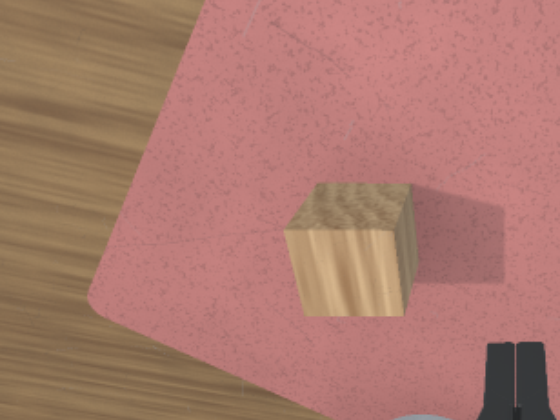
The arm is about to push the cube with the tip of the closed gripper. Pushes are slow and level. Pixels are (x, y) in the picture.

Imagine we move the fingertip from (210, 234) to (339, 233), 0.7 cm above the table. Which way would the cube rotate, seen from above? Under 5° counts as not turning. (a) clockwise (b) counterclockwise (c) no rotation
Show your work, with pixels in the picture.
In the picture, it goes mostly right.
The center of mass is at (359, 247). Projected to the push's height, it's at (366, 232).
The push's line passes through the center of mass.
Pushing right, through the center of mass, slides it with almost no turn.
Answer: c
